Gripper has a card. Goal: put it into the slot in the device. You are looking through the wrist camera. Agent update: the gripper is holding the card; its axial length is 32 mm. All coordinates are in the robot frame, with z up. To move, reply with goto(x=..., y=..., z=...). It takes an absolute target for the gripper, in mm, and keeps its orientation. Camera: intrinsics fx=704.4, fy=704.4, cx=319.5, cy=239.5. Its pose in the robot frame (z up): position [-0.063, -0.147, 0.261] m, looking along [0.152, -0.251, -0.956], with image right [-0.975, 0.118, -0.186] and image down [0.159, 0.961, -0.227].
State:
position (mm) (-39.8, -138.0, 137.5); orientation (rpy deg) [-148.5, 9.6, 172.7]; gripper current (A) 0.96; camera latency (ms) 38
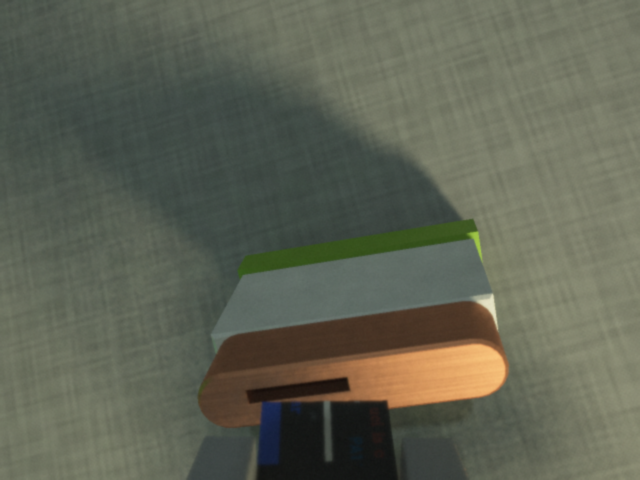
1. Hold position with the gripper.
goto(x=-39.8, y=-138.0, z=137.5)
